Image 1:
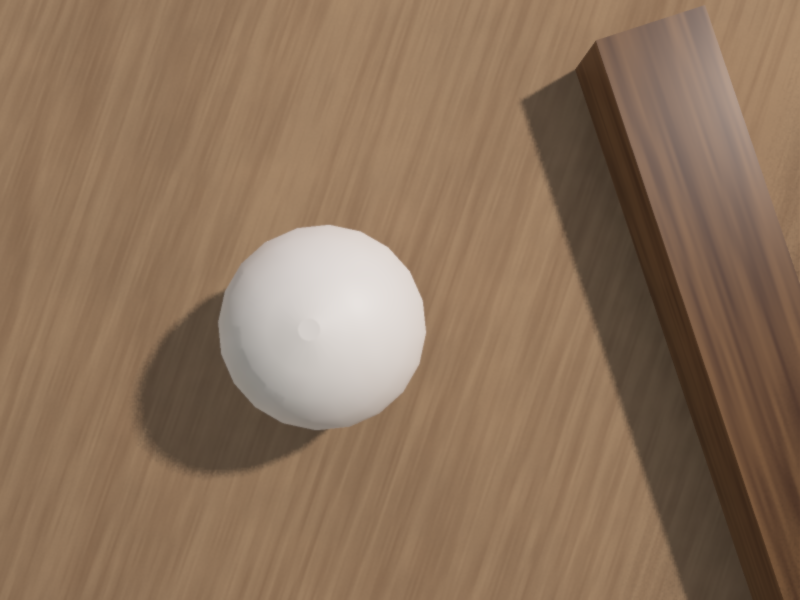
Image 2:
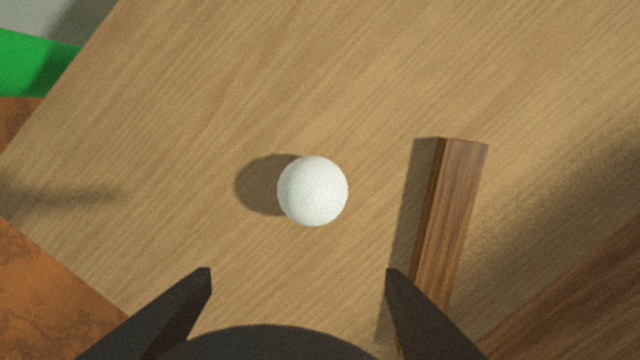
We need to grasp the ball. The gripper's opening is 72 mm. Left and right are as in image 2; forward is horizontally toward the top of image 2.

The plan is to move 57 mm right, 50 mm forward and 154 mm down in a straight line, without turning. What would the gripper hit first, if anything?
Nothing
